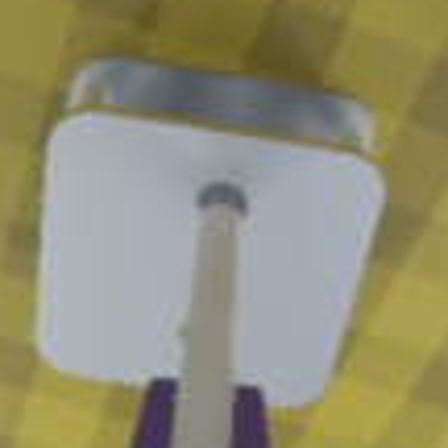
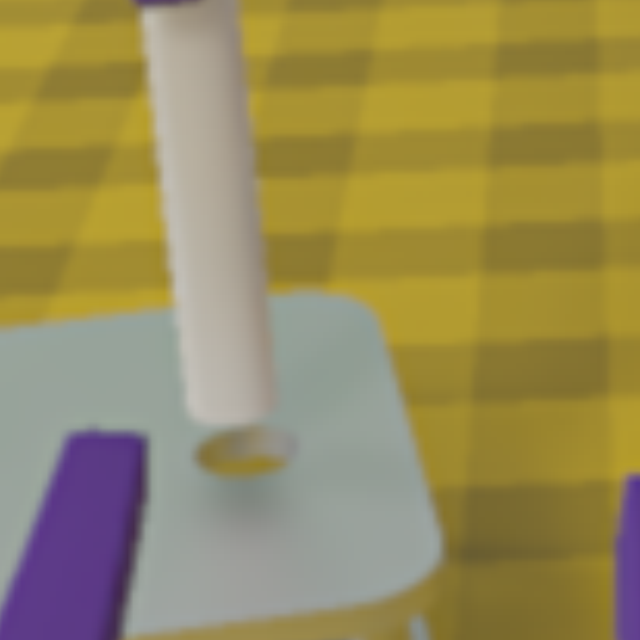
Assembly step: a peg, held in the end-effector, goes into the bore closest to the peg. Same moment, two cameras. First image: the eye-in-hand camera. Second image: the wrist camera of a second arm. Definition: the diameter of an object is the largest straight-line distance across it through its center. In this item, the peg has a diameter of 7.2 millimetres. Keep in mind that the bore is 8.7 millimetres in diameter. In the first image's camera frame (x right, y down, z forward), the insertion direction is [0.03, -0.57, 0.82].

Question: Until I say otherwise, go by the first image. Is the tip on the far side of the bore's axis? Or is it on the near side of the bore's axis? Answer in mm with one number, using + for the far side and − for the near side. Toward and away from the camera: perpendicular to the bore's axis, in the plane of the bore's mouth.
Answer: +1
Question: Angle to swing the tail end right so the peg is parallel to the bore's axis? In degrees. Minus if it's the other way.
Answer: 0
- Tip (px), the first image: (220, 223)
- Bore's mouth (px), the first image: (221, 205)
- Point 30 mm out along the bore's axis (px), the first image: (211, 323)
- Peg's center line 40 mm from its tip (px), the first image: (205, 399)
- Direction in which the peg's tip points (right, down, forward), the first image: [0.03, -0.57, 0.82]
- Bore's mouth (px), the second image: (246, 451)
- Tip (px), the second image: (233, 404)
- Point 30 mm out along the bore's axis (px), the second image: (209, 109)
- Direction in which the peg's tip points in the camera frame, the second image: [0.06, 0.93, 0.35]
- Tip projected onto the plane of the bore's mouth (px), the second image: (238, 452)
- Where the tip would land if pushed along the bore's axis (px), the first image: (221, 208)
